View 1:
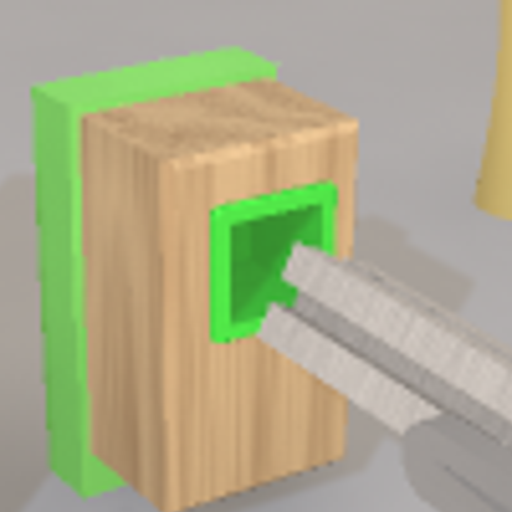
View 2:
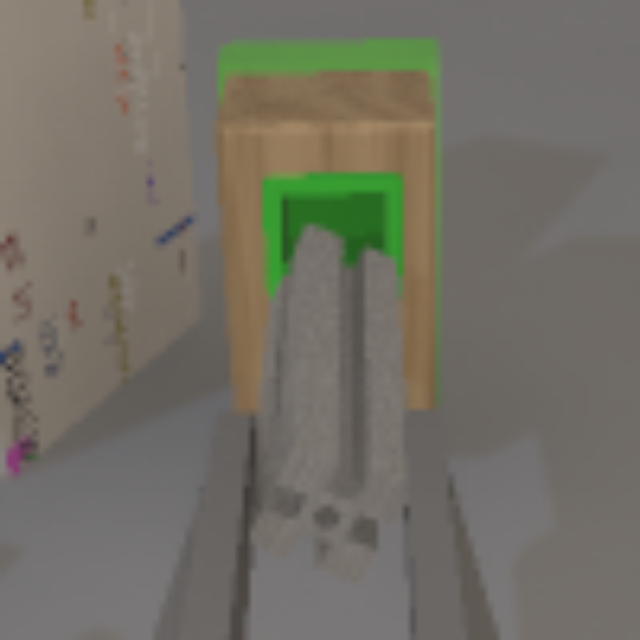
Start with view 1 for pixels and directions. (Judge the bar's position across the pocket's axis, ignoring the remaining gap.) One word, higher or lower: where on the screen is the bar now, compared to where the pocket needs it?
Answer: lower
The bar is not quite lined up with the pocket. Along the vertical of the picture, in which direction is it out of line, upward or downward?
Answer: Downward
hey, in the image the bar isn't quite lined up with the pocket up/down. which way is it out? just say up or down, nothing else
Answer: down
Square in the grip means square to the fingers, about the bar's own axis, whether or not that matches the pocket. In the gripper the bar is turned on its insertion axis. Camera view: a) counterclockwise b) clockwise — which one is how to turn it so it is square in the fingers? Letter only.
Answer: a
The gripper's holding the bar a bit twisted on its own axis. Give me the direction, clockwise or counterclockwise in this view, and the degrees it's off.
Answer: Clockwise, 26°
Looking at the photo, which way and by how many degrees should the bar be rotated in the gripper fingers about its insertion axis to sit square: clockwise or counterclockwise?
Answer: counterclockwise, 26°
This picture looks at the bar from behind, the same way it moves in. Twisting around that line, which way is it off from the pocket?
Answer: Clockwise.
